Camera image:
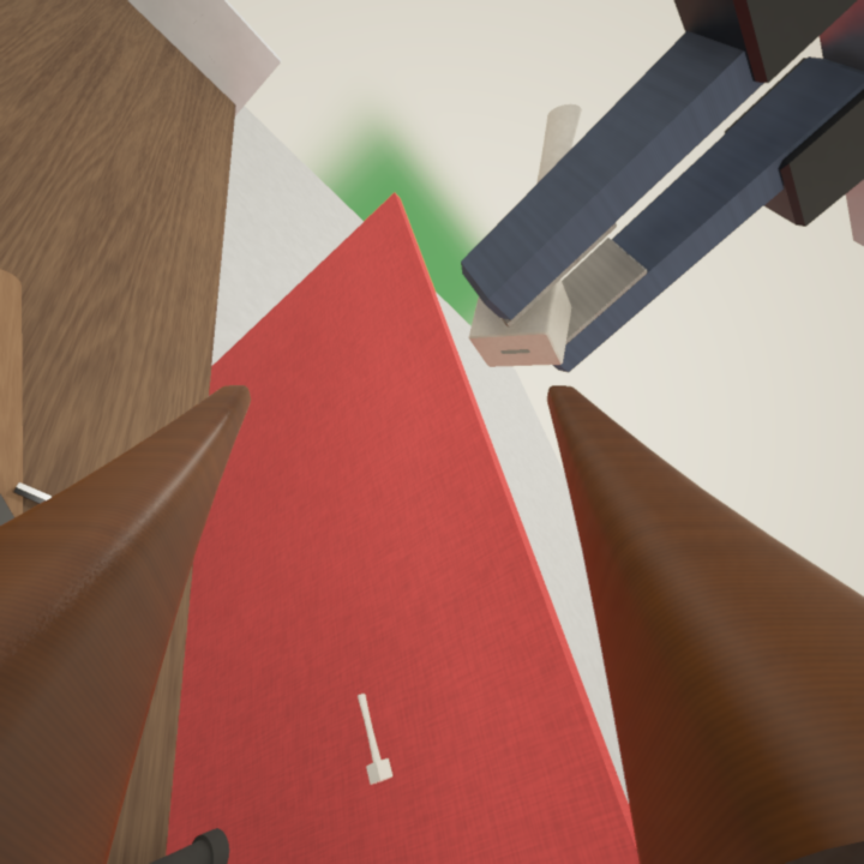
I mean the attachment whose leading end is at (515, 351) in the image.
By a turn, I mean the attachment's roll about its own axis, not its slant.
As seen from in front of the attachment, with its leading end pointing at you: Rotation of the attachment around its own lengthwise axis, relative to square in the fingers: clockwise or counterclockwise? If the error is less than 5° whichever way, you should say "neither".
Clockwise
